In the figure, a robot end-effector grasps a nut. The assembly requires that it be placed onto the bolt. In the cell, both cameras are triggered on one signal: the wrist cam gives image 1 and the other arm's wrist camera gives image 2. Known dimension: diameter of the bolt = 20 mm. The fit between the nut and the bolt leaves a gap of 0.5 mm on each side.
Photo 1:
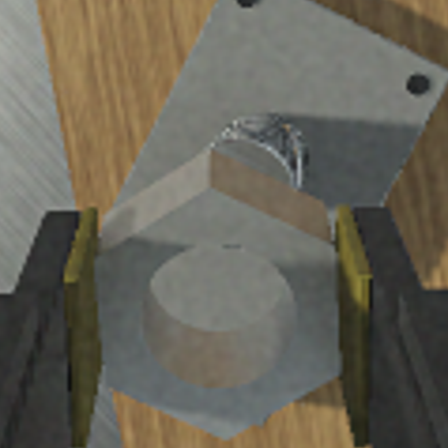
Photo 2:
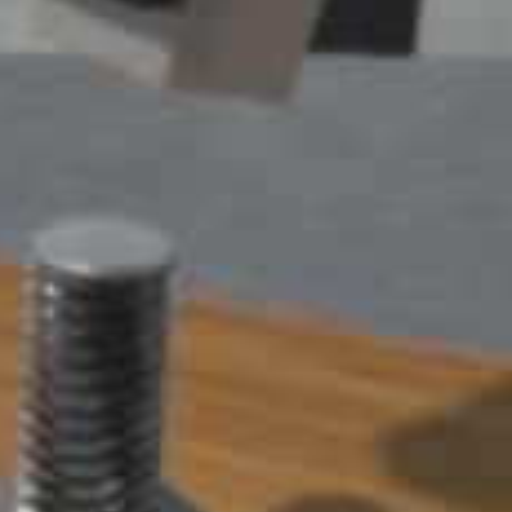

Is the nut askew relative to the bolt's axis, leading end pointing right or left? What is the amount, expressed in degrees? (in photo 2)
left, 13°
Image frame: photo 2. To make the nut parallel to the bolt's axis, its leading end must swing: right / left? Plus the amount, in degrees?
right, 13°
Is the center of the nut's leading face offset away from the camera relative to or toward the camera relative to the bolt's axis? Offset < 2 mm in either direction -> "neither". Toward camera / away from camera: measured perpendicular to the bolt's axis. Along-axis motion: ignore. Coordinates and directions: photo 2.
toward
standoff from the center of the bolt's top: 2.7 cm
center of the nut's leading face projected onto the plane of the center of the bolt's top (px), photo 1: (235, 232)
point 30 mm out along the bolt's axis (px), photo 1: (220, 226)
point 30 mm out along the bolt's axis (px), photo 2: (115, 17)
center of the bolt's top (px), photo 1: (240, 194)
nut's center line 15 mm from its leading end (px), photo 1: (218, 311)
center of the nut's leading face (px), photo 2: (156, 49)
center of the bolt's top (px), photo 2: (102, 242)
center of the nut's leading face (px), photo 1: (217, 266)
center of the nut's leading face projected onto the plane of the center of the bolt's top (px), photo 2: (142, 255)
